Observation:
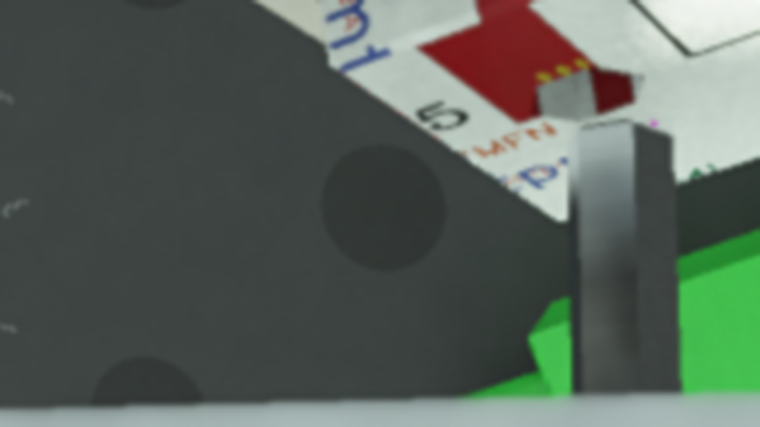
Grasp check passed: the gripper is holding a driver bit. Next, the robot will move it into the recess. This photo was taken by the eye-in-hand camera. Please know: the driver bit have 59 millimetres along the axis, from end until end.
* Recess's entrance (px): (587, 95)
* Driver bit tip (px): (619, 137)
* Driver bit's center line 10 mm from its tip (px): (623, 293)
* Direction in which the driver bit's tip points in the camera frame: [-0.01, -0.95, 0.30]
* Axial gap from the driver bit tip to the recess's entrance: 3 mm
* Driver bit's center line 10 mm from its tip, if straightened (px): (648, 291)
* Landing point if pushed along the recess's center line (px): (611, 93)
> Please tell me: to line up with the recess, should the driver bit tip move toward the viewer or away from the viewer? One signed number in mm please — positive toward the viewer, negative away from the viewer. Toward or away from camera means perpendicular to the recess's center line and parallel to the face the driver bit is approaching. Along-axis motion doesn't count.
0
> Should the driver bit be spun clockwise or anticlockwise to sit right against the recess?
anticlockwise
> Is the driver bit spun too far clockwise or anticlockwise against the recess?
clockwise
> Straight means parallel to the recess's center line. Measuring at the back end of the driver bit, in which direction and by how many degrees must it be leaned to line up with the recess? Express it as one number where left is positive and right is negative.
-8.4°
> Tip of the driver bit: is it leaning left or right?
Right.
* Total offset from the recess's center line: 1 mm
